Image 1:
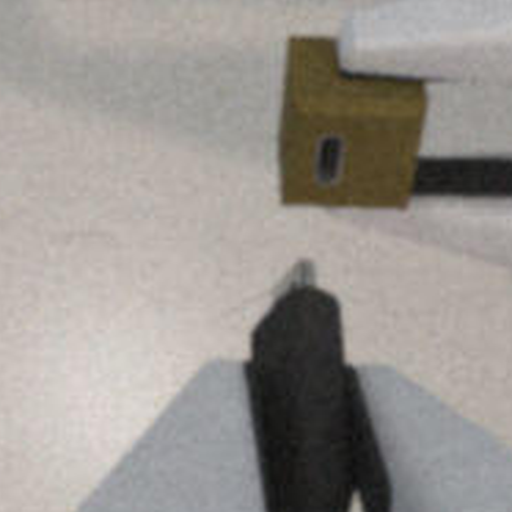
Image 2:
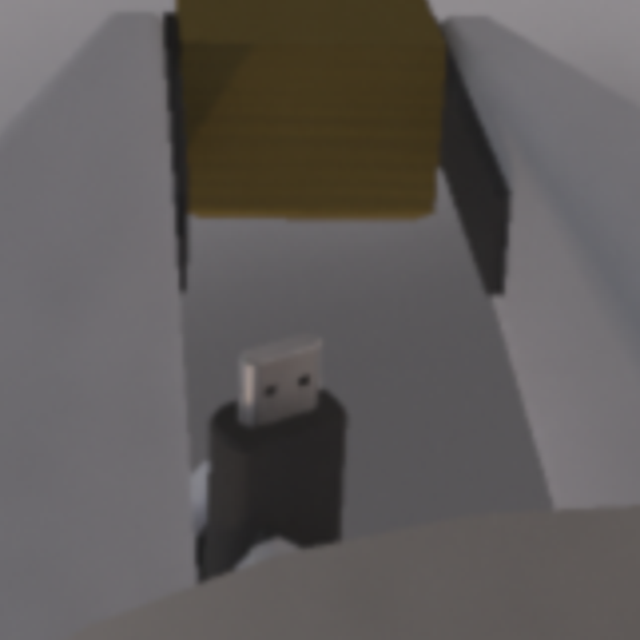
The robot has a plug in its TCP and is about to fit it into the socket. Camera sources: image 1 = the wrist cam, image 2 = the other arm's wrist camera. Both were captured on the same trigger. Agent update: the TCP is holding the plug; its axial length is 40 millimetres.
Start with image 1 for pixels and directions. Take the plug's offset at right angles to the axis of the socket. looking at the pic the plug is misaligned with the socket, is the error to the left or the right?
to the left
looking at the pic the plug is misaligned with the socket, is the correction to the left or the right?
to the right
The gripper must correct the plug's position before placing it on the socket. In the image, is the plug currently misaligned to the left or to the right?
To the left
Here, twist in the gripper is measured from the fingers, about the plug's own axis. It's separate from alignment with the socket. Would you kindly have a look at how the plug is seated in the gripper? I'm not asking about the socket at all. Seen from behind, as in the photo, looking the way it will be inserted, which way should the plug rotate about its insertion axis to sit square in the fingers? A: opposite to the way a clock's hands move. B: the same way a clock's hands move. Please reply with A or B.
A
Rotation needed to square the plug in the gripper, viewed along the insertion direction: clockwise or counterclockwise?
Counterclockwise
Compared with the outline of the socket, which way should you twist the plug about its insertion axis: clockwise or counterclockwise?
Twist it counterclockwise.
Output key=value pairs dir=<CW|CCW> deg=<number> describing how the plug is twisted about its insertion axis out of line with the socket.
dir=CW deg=28.1
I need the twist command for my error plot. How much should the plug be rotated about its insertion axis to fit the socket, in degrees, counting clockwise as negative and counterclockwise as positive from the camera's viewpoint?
28.1°
